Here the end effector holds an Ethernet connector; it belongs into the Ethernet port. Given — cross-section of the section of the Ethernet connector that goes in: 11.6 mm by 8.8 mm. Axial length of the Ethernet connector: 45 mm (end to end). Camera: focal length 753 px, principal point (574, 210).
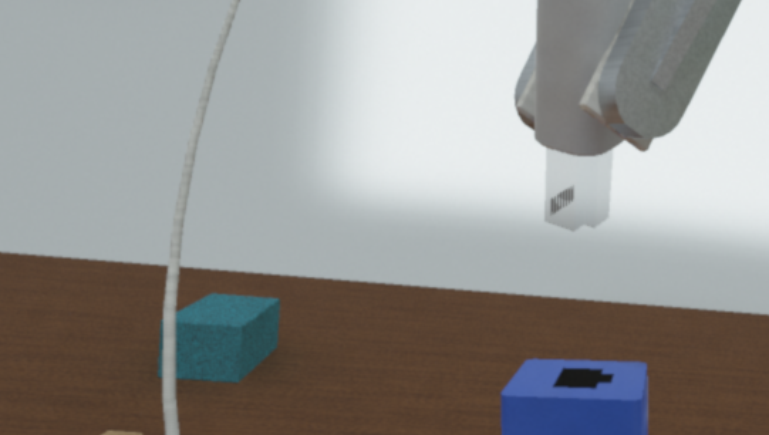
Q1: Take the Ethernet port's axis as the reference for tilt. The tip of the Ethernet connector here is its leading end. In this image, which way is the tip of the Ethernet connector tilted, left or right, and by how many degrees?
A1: Left, 3 degrees

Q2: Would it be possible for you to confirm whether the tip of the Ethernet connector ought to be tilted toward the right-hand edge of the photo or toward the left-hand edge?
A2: It ought to be tilted toward the right-hand edge.

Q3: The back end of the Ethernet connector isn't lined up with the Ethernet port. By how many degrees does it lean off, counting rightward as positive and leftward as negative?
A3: +3°

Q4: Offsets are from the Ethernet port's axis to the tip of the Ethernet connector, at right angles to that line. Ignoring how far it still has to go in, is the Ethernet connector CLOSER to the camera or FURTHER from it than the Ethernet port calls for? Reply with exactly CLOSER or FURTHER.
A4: FURTHER

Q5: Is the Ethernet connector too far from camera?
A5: Yes

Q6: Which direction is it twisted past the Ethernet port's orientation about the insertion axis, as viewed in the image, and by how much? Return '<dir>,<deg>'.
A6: clockwise,25

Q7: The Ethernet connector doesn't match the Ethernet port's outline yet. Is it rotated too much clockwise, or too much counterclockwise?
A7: It's rotated too much clockwise.

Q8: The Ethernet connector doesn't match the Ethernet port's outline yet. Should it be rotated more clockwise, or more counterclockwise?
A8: It should be rotated more counterclockwise.

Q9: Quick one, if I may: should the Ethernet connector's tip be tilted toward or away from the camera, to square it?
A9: Toward
